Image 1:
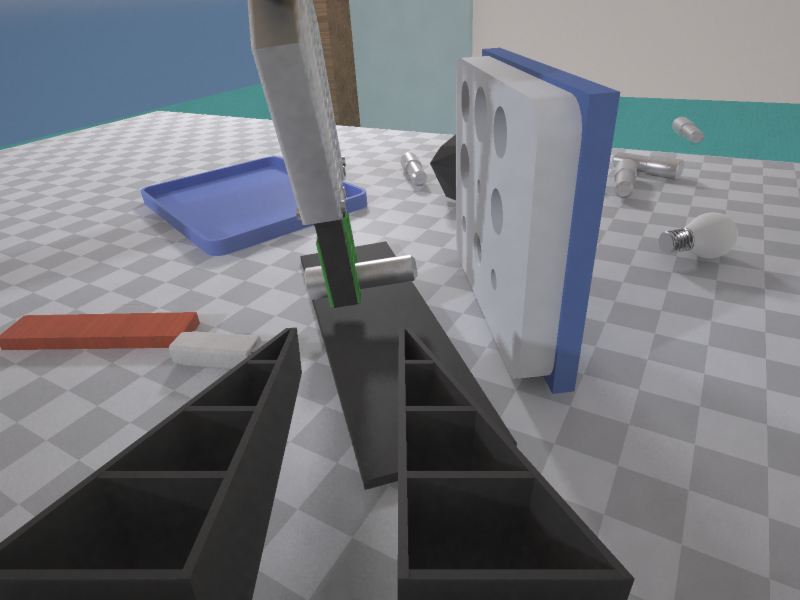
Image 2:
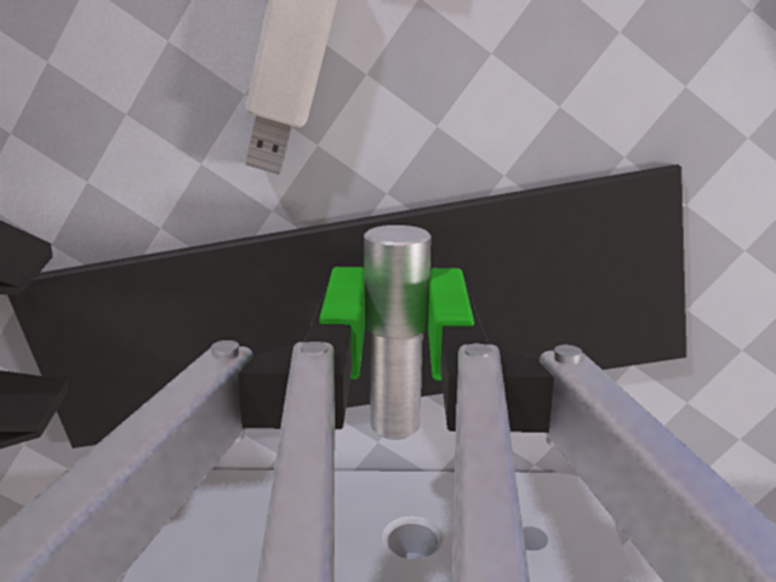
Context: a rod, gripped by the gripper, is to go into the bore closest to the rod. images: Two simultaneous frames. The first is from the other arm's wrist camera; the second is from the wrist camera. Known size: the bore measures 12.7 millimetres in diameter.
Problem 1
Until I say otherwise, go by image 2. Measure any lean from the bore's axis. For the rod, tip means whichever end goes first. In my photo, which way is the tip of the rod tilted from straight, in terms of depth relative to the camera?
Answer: Toward the camera

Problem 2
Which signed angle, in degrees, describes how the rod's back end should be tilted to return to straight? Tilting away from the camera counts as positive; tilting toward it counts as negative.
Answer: -4°

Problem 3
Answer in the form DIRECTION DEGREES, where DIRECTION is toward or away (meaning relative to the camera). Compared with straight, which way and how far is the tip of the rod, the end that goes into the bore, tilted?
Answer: toward 4

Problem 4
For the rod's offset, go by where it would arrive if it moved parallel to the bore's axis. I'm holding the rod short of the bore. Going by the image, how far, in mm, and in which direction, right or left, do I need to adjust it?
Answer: 5 mm, right

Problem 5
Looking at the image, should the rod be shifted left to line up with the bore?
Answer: No

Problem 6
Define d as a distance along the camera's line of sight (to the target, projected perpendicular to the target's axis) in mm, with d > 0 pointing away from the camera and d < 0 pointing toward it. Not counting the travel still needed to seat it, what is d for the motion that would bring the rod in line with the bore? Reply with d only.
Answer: -4

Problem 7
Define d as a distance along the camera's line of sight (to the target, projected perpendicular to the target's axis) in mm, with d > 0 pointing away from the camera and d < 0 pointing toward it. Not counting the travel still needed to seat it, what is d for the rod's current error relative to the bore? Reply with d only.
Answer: 4

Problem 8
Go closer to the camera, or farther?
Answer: Closer.
